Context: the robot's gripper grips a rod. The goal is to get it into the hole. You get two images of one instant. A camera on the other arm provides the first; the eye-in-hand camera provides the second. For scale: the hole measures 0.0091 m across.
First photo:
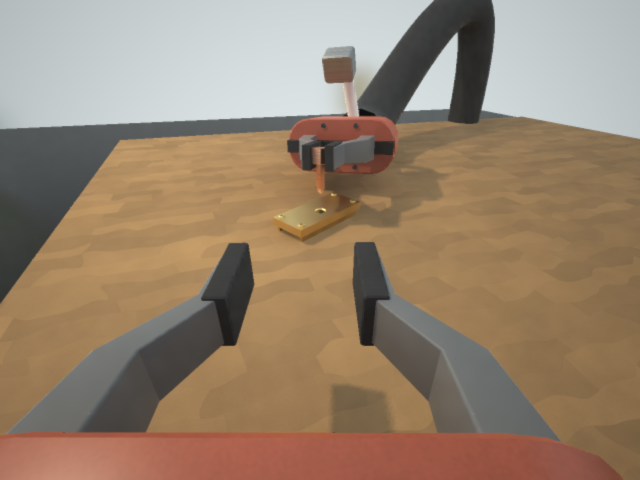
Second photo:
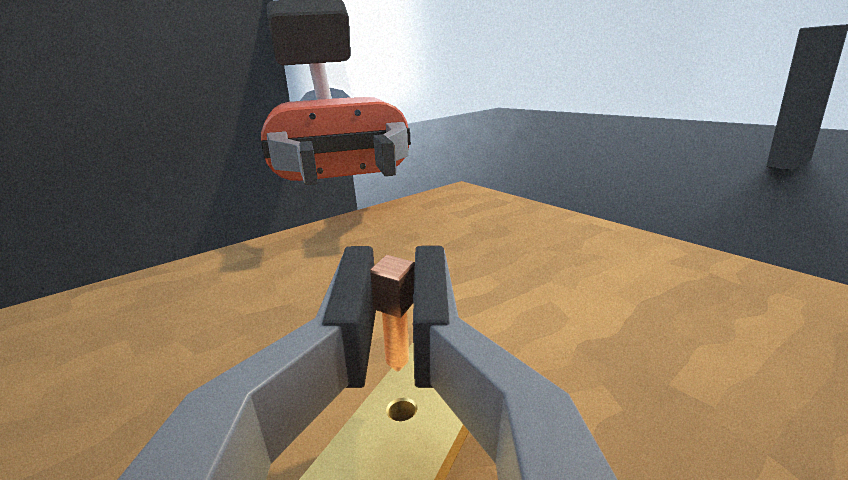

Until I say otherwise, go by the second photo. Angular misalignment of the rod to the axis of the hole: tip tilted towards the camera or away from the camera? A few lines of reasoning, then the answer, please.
If it were straight, the rod would be seen about 51° from end-on
It's seen about 44° from end-on
Its top leans 51 - 44 = 7° towards the camera, so its tip points away from the camera
Final answer: Away
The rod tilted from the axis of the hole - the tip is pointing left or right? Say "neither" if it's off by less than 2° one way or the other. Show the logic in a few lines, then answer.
Tip at (397, 368)
30 mm back along its center line: (393, 292)
If it were straight, that would be at (387, 285)
The difference has a component of 4.8 px right
At about 3.51 px/mm, that's 4.8 / 3.51 = 1.4 mm
Its top leans asin(1.4 / 30) = 3° that way, so its tip points left
Final answer: Left
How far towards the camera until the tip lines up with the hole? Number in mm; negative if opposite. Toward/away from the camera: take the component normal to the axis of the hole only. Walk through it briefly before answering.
The second photo: tip at (397, 368), hole at (401, 409)
The first photo: tip at (320, 193), hole at (320, 210)
Let g be the gap along the axis, d the offset away from the second photo's camera, and s the offset to the right in the second photo
s ≈ 0.2 mm
In the second photo it looks 12.0 mm out along the axis: 0.72 g + 0.69 d = 12.0
In the first photo it looks 15.6 mm out along the axis: 0.91 g - 0.42 d + 0.06 s = 15.6
Solving: g = 17.0 mm, d = -0.3 mm
Final answer: -0.3
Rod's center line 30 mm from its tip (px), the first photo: (320, 158)
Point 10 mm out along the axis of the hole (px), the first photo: (320, 200)
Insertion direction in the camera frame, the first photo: [-0.01, 0.86, 0.50]
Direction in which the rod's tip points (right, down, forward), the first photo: [0.01, 0.92, 0.39]
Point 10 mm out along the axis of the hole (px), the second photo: (398, 385)
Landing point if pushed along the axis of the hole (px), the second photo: (402, 410)
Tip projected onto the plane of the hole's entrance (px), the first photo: (320, 210)
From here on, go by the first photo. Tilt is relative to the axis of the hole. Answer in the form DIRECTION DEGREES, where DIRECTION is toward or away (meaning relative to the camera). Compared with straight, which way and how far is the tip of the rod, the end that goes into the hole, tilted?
toward 7
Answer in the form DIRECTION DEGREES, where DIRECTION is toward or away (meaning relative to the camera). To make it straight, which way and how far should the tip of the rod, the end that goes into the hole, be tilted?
away 7
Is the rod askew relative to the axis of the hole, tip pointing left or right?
Right
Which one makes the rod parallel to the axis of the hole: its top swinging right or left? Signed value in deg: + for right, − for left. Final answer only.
2
